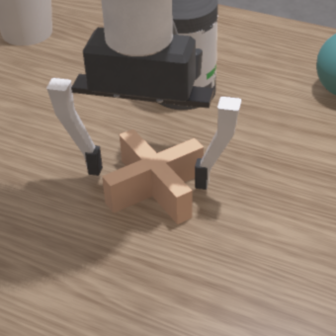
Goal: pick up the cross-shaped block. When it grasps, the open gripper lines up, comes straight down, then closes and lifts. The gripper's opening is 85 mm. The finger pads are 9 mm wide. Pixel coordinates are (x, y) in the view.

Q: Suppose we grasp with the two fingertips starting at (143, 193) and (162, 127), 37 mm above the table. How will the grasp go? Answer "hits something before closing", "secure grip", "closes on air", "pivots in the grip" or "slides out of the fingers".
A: closes on air
